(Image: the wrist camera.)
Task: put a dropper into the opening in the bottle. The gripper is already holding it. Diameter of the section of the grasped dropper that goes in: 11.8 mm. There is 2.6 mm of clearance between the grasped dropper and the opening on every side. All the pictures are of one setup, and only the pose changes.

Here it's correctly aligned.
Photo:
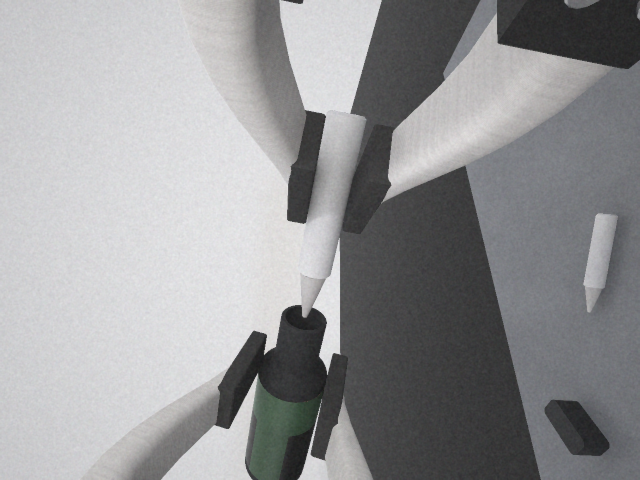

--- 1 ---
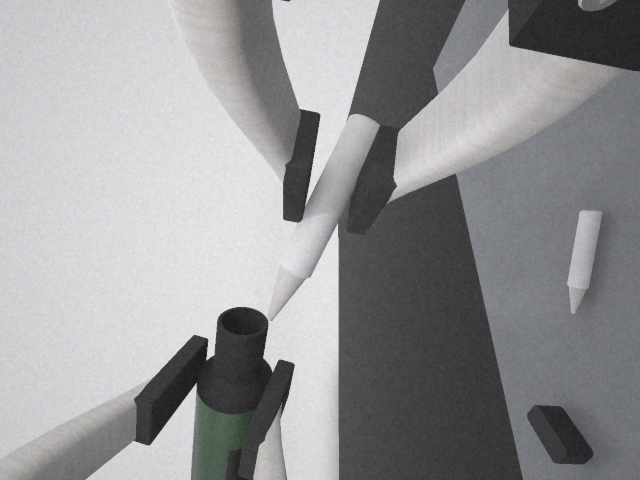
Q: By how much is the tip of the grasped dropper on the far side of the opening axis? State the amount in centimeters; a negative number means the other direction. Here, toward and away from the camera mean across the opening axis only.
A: -0.1
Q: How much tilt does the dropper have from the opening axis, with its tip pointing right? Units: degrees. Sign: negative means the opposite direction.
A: -17
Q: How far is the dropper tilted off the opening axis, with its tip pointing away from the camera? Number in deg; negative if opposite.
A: -13
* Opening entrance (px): (243, 321)

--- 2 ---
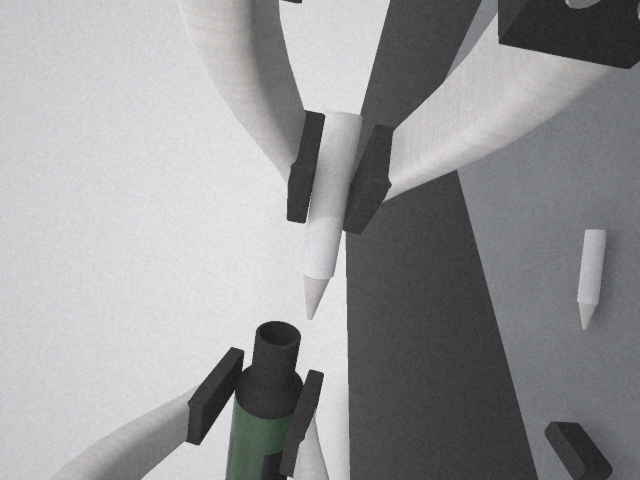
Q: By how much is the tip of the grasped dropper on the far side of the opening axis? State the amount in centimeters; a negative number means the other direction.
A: 0.0
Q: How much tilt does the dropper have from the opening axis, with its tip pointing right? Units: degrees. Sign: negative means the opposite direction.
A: +1
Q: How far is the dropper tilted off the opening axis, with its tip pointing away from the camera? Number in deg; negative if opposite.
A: +2
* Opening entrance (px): (278, 333)

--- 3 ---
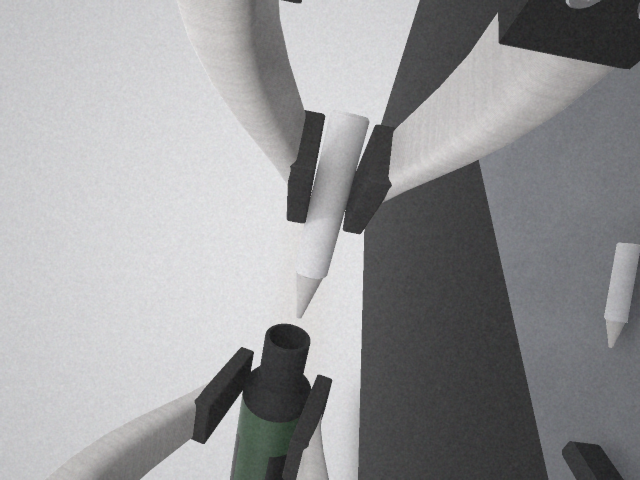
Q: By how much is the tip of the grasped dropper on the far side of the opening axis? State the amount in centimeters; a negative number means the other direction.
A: 0.0
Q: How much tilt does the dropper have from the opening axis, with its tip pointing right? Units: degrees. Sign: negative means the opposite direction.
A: -2
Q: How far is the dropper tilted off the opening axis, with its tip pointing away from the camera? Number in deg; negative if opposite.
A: 0
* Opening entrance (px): (288, 336)

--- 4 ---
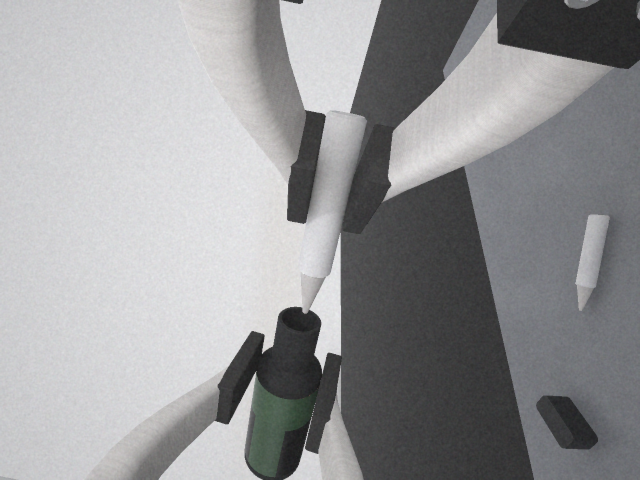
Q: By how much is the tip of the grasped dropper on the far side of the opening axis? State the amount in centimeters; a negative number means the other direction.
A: -0.2
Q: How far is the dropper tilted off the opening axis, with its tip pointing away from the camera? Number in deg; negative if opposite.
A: +3
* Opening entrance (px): (300, 319)

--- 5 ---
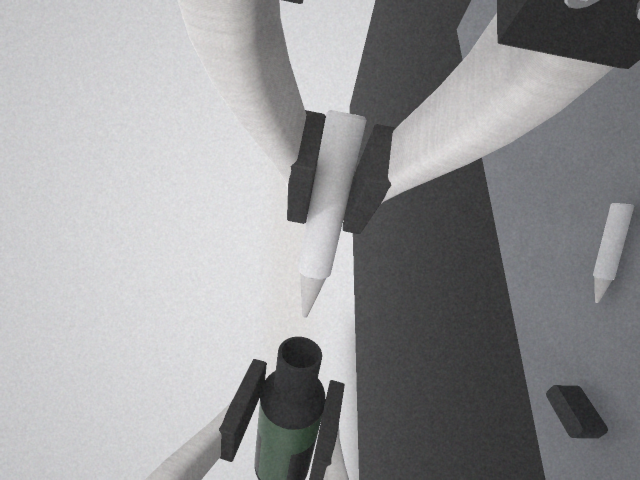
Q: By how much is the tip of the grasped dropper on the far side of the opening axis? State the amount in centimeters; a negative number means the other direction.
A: +0.4
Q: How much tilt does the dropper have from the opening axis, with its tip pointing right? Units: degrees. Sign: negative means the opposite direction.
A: -2
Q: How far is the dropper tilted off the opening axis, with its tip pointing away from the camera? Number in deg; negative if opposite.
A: -7
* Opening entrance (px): (300, 352)

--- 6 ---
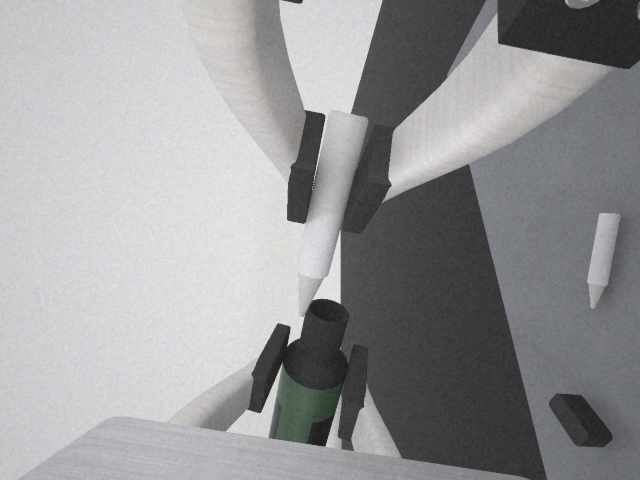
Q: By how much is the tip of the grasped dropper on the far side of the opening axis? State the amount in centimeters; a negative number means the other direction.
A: -1.1
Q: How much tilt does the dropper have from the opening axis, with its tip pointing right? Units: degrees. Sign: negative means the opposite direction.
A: -2
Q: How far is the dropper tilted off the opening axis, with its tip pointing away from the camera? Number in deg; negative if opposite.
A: 0
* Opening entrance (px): (327, 310)

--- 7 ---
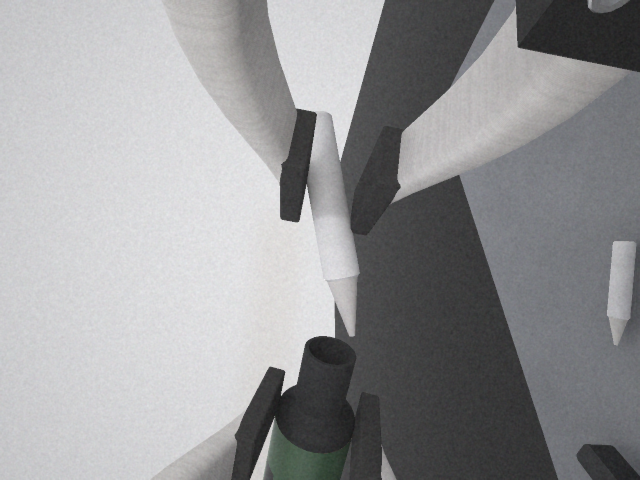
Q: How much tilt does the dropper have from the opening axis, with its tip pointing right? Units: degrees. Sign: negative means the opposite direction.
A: +23
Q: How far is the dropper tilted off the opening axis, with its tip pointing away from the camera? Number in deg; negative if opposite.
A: -13
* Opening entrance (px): (330, 350)
